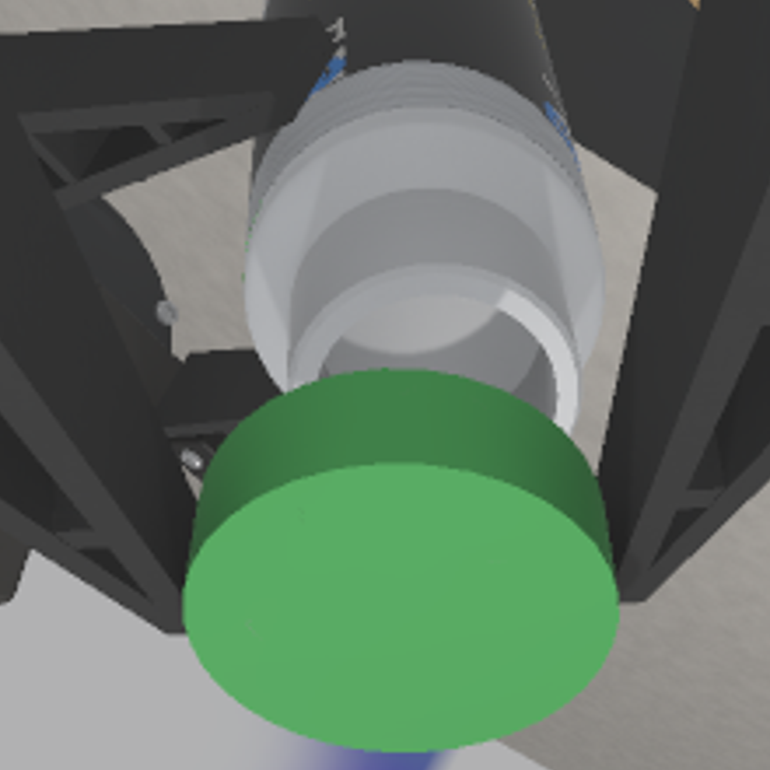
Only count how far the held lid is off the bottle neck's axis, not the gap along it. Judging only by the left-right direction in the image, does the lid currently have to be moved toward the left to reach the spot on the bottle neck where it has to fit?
No
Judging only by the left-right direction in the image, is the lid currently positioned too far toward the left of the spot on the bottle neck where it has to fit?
Yes
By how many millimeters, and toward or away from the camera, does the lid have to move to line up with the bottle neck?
3.9 mm away from the camera.
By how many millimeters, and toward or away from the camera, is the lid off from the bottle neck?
3.9 mm toward the camera.
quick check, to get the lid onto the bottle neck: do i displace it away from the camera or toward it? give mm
away from the camera, 3.9 mm
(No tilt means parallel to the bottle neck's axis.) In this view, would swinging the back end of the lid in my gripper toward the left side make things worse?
Yes
